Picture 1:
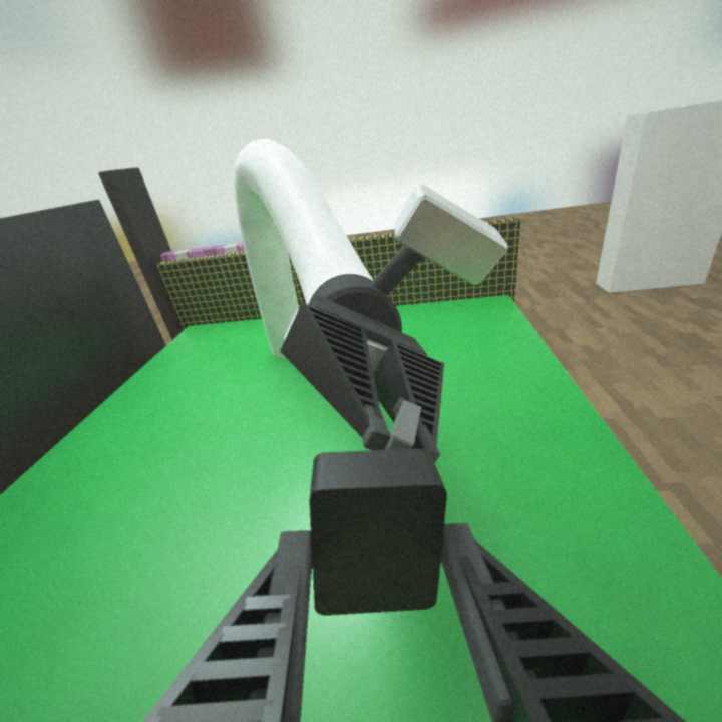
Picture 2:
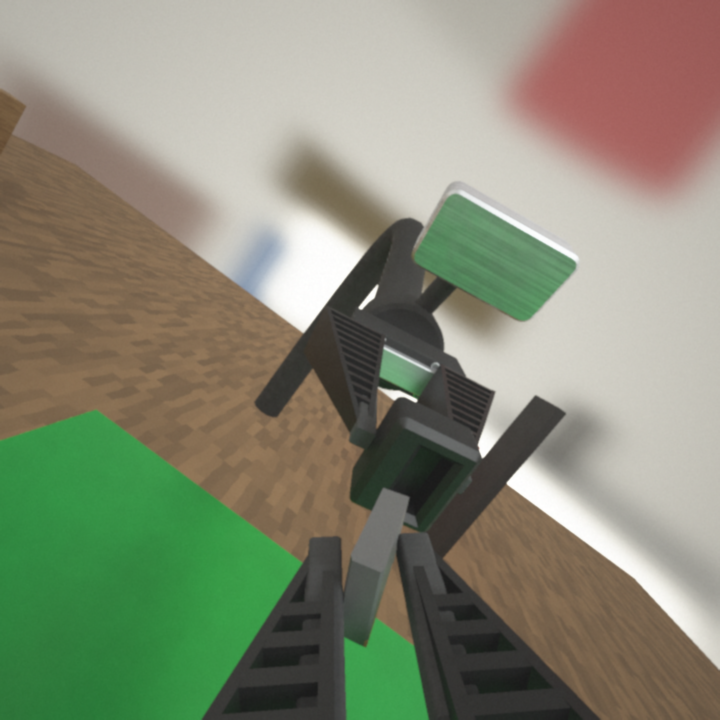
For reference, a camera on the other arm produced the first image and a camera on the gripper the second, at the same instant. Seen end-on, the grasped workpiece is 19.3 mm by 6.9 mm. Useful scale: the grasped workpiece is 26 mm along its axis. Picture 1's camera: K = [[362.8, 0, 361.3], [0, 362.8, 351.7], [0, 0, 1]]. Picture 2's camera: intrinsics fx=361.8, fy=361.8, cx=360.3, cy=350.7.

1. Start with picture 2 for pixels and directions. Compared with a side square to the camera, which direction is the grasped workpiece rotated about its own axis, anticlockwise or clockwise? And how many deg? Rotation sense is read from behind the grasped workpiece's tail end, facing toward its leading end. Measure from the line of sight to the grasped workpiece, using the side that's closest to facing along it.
7 degrees anticlockwise
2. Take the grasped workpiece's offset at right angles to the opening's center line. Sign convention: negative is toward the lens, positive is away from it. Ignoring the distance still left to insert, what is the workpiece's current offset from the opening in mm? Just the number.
-6
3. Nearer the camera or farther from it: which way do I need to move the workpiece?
Farther from it.
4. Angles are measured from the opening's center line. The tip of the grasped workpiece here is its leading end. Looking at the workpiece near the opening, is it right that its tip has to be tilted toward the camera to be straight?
Yes
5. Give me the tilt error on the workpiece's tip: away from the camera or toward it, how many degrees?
Away from the camera, 11°
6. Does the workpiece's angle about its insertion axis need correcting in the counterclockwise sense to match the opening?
No.
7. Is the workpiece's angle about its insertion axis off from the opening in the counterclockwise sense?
Yes.
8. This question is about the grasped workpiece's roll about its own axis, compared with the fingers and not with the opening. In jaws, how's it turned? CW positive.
+10°
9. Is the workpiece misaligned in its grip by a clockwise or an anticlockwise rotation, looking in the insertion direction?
Clockwise
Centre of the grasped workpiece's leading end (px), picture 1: [392, 463]
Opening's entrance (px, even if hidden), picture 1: [363, 507]
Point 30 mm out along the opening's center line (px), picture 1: [357, 445]
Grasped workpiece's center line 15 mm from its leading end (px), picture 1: [399, 438]
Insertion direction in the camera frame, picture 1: [0.07, 0.32, -0.95]
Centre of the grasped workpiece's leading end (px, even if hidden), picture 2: [389, 523]
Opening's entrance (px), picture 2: [418, 487]
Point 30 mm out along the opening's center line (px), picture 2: [430, 575]
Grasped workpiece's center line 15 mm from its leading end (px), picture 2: [373, 564]
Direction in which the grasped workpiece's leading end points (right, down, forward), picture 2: [0.31, -0.17, 0.94]
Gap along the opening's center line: 19 mm
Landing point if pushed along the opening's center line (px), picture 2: [388, 474]
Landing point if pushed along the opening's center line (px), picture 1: [403, 506]
